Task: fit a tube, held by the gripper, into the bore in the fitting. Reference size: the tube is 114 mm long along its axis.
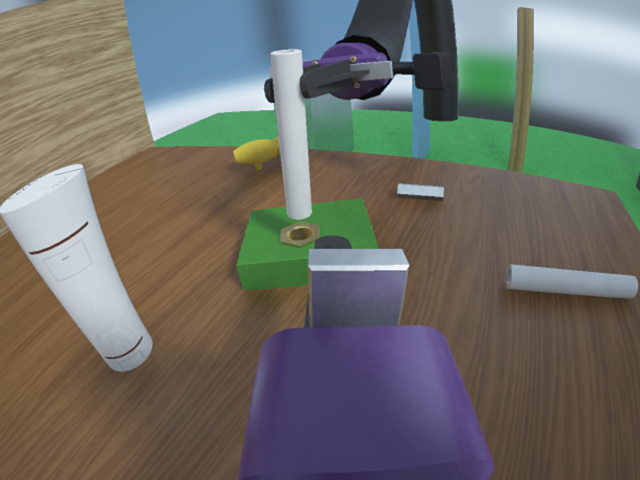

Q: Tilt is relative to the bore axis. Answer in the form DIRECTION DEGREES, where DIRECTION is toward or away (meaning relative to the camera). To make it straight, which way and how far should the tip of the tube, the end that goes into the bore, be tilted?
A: toward 6
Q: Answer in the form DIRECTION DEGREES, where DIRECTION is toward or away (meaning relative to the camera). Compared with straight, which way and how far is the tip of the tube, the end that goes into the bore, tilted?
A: away 6
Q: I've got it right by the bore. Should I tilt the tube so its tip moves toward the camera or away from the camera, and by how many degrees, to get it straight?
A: Tip toward the camera, 6°
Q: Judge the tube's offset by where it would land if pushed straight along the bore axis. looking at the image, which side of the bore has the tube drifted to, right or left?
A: right
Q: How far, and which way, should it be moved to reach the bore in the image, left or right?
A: 2 mm left
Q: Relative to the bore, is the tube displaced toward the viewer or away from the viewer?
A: Toward the viewer
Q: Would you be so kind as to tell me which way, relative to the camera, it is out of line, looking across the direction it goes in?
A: Toward the camera
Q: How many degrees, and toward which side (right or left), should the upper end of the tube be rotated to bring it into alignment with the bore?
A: 3° to the left
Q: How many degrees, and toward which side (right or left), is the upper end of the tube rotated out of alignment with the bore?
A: 3° to the right
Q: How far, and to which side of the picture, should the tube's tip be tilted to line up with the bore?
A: 3° to the right
